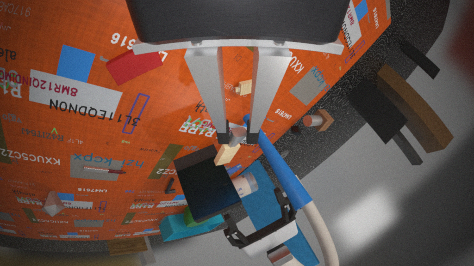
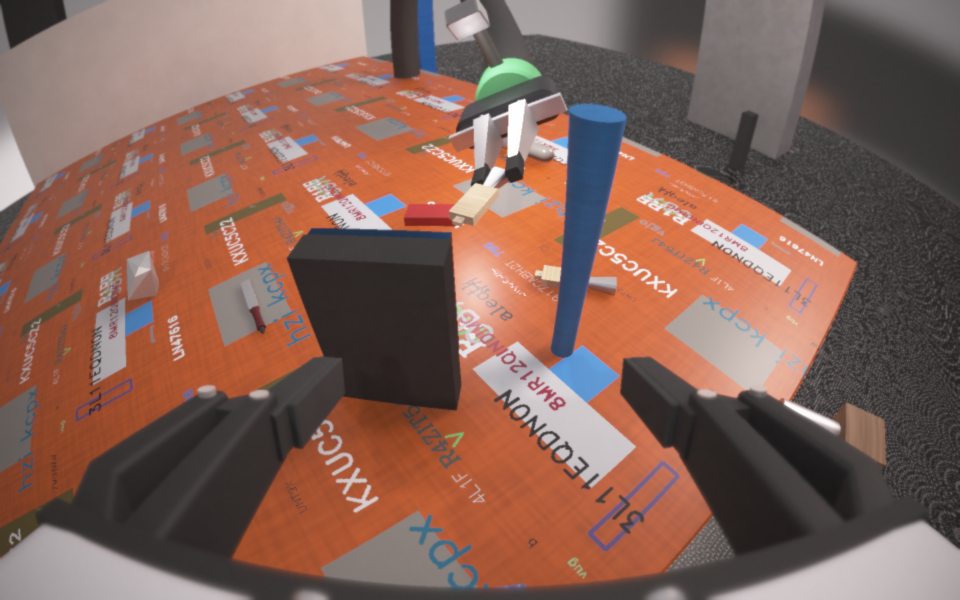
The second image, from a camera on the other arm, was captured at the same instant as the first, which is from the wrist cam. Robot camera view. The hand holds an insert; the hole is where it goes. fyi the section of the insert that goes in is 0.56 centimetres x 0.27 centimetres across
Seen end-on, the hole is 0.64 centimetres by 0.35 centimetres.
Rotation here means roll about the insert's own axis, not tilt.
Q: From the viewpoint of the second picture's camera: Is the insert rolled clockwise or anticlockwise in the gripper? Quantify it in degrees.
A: Clockwise, 25 degrees

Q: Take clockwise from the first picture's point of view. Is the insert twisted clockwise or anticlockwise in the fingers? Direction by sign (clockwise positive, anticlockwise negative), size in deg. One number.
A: -25

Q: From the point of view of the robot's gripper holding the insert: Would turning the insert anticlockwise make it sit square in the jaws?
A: No

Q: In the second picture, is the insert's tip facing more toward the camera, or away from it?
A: Toward

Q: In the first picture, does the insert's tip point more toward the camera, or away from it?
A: Away
